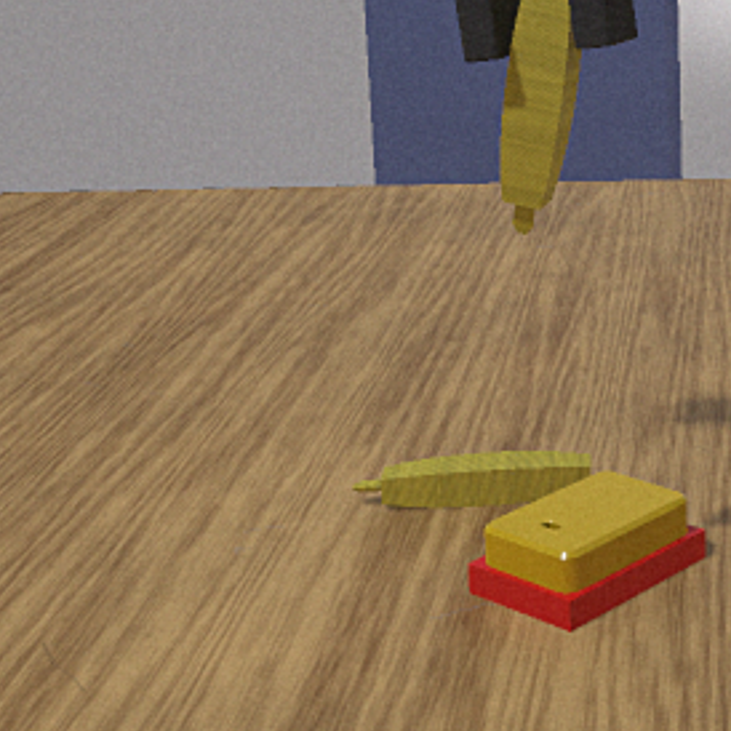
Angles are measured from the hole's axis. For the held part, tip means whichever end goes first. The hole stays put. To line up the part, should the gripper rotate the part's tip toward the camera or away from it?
Rotate the tip 8.2° toward the camera.
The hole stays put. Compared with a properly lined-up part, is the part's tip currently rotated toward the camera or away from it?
The tip is rotated 8.2° away from the camera.
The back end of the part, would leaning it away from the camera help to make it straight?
Yes
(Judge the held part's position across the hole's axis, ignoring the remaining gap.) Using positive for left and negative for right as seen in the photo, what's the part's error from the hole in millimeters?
+3.5 mm
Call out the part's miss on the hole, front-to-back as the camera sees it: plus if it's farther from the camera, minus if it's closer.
-3.4 mm
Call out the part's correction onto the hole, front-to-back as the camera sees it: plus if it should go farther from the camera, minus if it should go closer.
+3.4 mm
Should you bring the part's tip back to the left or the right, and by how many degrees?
The right, 9.0°
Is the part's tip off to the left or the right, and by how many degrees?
The left, 9.0°
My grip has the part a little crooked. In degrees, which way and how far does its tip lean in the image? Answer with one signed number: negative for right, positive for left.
9.0°
